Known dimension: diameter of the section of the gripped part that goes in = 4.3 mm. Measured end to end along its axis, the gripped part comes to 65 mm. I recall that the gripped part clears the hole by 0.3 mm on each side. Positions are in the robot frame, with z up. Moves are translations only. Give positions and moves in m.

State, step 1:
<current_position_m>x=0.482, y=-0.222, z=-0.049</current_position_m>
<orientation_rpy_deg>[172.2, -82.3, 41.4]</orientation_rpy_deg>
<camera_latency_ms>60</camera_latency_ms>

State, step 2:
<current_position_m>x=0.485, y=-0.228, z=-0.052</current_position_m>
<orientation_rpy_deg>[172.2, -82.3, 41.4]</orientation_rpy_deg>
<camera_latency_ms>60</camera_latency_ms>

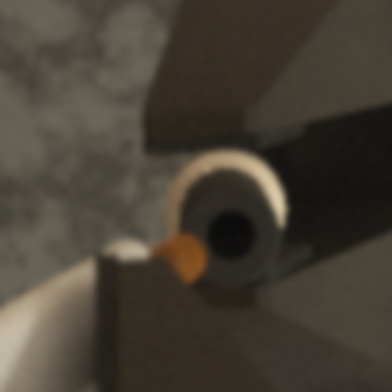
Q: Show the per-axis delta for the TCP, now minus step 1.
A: x=0.003, y=-0.006, z=-0.003
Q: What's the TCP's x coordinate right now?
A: 0.485
